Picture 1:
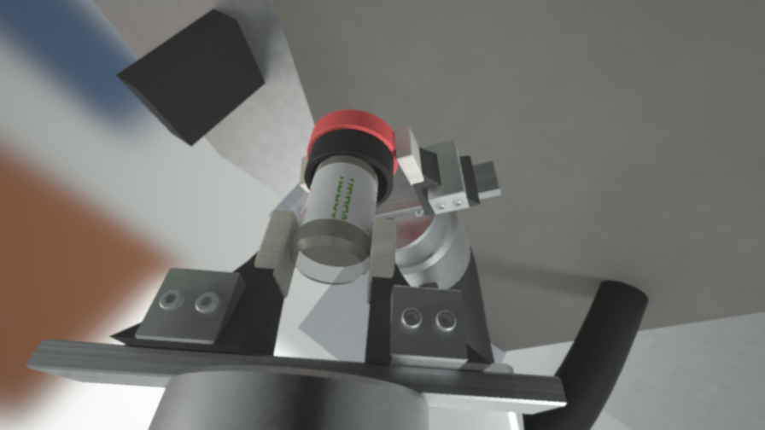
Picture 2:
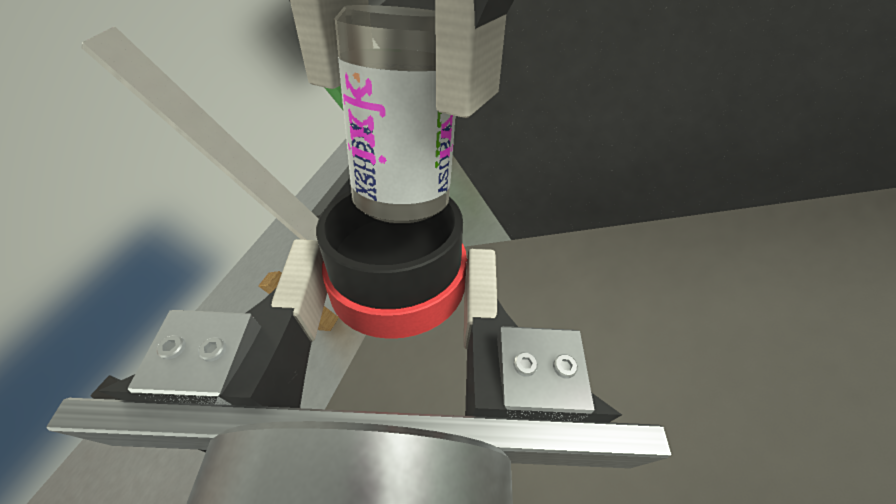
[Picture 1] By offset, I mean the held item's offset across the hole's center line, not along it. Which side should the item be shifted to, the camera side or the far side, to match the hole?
The far side, 5.7 mm.
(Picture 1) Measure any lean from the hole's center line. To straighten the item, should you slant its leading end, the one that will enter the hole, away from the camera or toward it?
toward
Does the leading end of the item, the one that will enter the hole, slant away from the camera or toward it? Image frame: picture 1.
away
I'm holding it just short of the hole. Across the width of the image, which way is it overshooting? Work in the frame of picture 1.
To the left.
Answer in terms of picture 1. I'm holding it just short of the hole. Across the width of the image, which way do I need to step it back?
To the right.
